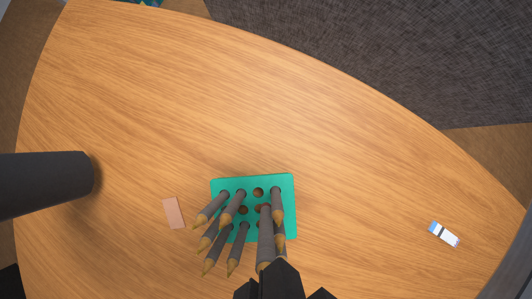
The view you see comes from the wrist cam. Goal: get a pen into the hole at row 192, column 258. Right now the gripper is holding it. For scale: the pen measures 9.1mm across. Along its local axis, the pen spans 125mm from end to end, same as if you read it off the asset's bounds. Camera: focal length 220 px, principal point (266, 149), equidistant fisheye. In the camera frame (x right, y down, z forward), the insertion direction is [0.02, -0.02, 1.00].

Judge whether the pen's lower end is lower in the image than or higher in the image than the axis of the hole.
lower
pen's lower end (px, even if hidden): (266, 206)
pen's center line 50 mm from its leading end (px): (266, 226)
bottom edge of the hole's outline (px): (258, 197)
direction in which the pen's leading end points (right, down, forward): [0.00, 0.00, 1.00]
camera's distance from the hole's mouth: 22.7 cm
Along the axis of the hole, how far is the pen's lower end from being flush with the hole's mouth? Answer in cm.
Unclear from nearly end-on: about 2.10 to 4.50 cm. A side view would settle it.
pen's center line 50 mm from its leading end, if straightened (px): (264, 227)
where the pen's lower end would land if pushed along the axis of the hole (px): (266, 197)
